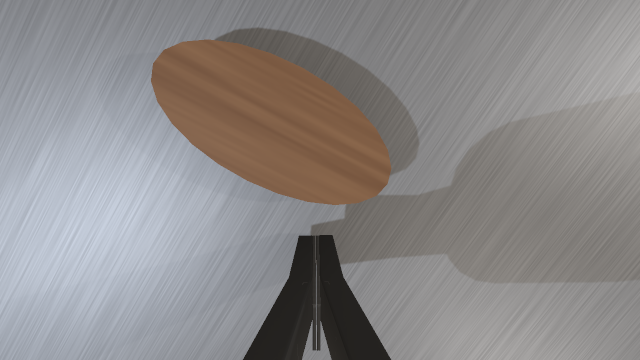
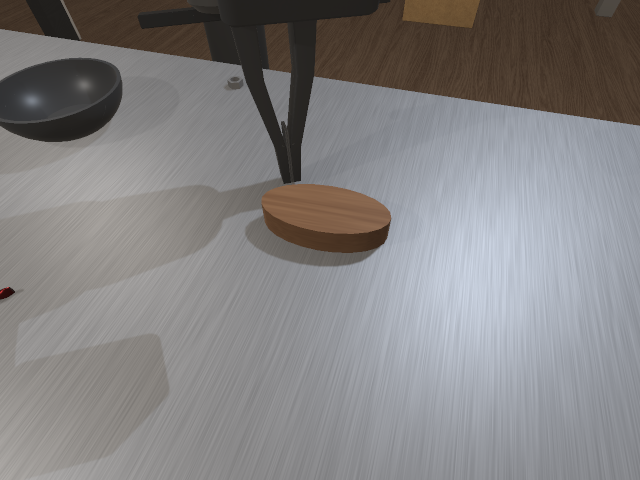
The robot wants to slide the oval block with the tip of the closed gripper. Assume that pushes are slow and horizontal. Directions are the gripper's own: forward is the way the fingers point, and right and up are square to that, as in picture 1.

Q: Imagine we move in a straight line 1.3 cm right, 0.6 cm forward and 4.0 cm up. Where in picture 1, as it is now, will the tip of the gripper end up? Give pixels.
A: (350, 148)

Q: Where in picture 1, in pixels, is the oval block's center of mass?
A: (277, 124)

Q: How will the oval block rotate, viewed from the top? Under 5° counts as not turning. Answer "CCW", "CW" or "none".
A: CCW

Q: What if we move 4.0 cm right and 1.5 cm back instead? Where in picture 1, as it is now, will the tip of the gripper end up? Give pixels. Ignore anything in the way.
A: (433, 276)
